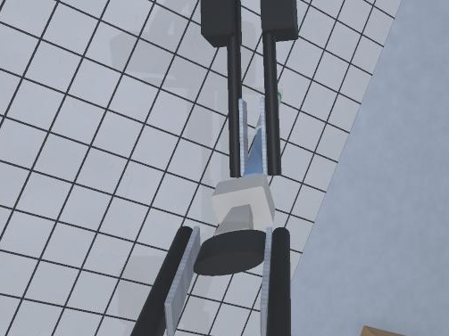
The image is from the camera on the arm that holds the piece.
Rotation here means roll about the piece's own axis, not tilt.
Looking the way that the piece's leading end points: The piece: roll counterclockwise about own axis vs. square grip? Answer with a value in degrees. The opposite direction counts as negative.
14

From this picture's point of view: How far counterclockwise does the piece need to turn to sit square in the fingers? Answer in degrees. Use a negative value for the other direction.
-14

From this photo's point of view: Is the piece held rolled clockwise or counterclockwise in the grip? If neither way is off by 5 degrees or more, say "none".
counterclockwise

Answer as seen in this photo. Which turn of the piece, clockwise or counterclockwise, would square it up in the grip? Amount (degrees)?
clockwise, 14 degrees
